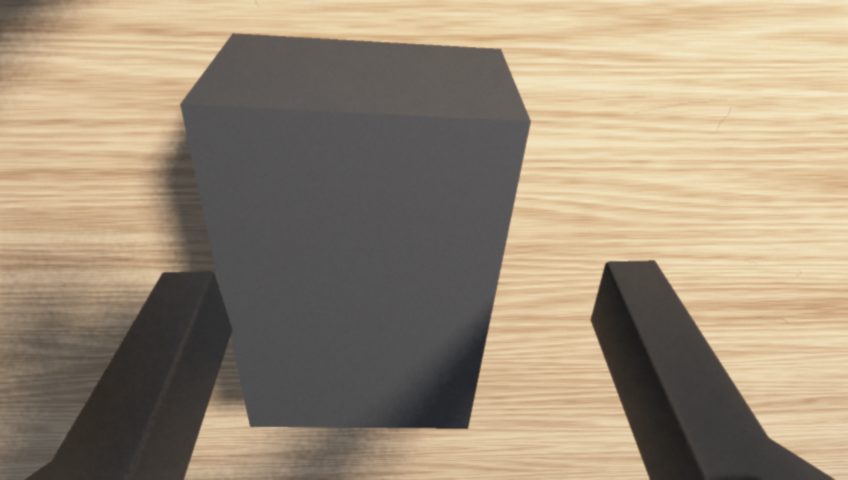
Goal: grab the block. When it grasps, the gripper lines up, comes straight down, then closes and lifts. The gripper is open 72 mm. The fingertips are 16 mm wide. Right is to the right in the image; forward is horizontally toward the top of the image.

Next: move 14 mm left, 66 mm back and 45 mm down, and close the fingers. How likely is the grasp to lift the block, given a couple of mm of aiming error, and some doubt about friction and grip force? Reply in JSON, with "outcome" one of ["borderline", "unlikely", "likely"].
{"outcome": "likely"}

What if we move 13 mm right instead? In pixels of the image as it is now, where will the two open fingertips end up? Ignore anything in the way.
[291, 301] and [662, 291]

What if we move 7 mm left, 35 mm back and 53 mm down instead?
[270, 261] and [505, 256]

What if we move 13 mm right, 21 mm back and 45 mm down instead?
[326, 241] and [582, 235]

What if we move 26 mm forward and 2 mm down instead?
[192, 182] and [622, 174]
